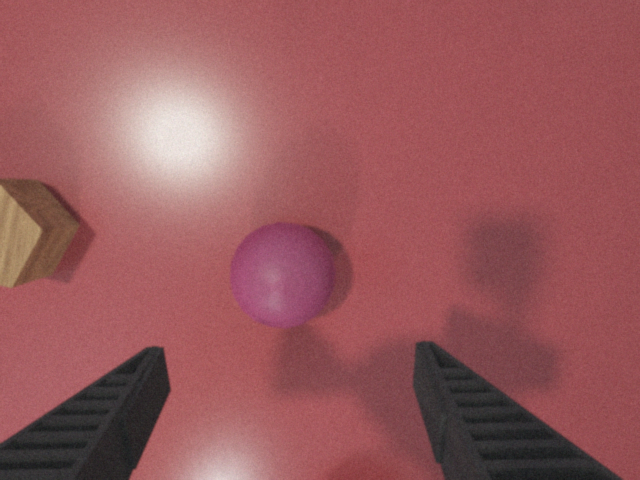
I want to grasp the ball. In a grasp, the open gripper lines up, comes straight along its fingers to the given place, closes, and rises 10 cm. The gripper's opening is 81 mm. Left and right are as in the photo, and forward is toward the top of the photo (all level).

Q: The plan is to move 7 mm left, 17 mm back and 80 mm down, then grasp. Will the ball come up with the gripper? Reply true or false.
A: false
